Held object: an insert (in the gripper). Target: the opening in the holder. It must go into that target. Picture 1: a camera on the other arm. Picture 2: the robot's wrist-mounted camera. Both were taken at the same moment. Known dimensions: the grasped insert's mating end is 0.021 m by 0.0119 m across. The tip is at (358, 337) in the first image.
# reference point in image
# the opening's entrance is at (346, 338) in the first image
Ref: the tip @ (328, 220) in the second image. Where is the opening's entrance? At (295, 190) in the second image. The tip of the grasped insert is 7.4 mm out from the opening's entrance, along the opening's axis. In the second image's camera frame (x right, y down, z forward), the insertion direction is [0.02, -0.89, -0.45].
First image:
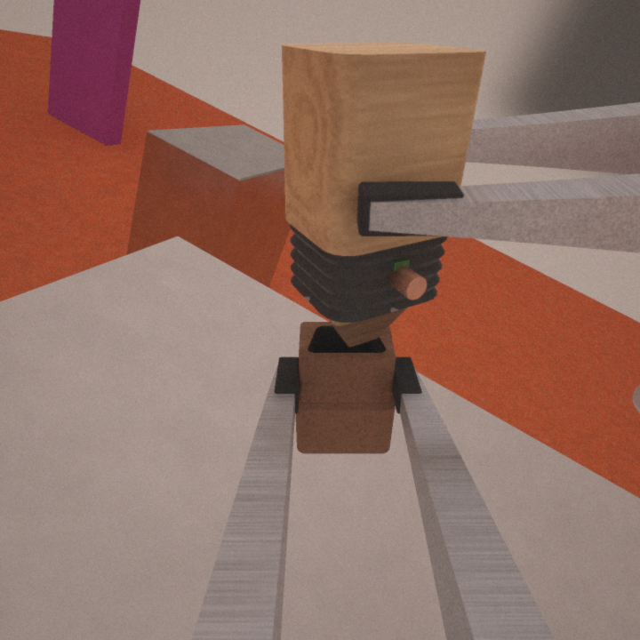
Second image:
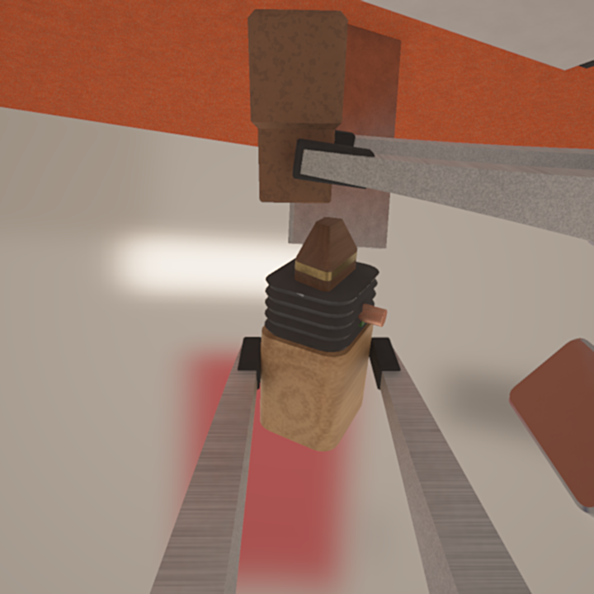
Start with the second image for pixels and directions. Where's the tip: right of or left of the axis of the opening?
right

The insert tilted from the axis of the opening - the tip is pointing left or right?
right

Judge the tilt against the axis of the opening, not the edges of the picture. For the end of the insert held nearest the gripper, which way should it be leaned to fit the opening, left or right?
right

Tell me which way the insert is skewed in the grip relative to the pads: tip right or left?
right

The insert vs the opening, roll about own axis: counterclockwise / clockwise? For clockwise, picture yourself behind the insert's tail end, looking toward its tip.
counterclockwise

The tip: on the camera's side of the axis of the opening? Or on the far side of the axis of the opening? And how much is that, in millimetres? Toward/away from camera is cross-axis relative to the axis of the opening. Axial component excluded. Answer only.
camera's side, 2.2 mm

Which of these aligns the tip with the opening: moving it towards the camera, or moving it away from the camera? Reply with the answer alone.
away

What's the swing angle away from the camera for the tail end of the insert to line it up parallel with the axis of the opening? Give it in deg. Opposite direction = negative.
+1
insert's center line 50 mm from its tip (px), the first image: (374, 134)
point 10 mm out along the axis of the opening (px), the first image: (347, 309)
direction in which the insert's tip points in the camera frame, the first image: [-0.02, 0.83, 0.55]
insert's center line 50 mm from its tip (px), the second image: (316, 373)
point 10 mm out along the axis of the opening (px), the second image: (294, 226)
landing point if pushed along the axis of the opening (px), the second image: (330, 193)
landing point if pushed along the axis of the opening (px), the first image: (357, 359)
